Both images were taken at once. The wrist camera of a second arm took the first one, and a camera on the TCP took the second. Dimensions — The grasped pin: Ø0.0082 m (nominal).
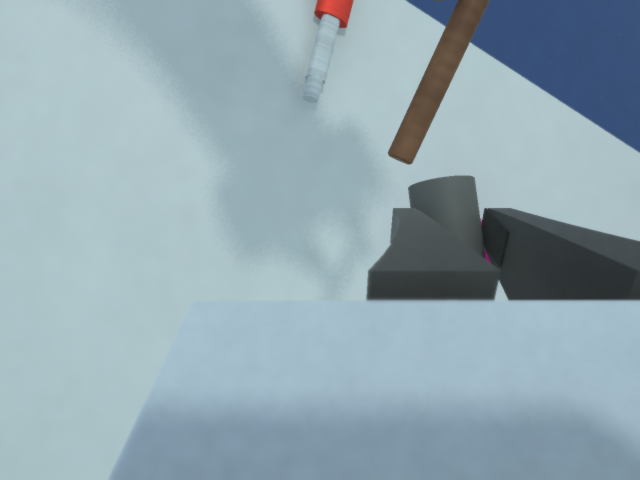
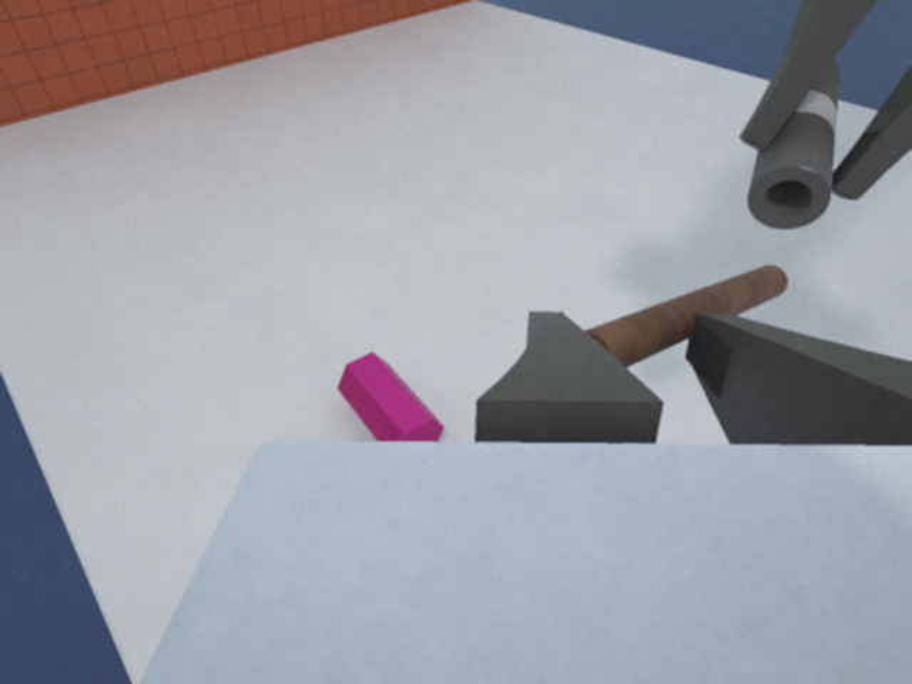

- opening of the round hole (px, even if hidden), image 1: [440, 183]
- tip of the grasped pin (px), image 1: [398, 160]
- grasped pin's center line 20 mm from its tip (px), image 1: [428, 97]
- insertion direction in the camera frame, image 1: [0.10, 0.99, -0.08]
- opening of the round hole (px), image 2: [787, 199]
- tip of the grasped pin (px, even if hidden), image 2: [770, 281]
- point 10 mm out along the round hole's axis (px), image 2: [783, 223]
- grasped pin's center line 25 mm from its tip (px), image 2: [728, 298]
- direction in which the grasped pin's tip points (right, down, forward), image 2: [0.71, -0.22, 0.67]
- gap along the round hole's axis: 1.12 cm
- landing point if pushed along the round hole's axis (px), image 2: [774, 253]
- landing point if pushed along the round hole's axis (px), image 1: [403, 196]

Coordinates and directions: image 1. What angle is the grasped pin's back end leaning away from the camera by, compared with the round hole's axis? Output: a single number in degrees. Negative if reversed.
-8

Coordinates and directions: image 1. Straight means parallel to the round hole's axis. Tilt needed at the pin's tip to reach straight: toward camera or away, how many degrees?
Toward, 8°

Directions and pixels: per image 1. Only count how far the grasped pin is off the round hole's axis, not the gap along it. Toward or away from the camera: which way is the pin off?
Away from the camera

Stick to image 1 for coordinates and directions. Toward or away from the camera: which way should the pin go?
Toward the camera

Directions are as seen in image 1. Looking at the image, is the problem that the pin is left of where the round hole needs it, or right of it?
It's left of it.

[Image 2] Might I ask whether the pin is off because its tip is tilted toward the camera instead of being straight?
No

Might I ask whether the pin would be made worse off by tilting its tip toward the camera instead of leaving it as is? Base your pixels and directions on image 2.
No

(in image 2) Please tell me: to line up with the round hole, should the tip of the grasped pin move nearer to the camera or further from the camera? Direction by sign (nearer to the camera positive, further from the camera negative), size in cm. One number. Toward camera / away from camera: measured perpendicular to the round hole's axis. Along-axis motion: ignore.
+1.60
